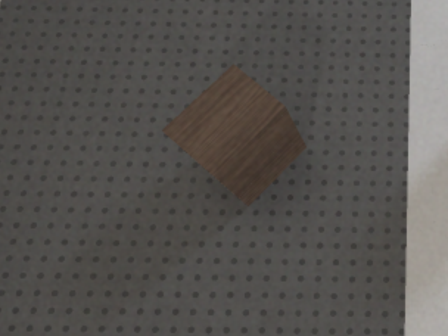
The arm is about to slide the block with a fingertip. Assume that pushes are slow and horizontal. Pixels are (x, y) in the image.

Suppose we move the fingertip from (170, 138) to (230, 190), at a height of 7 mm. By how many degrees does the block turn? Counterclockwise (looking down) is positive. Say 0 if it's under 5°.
40
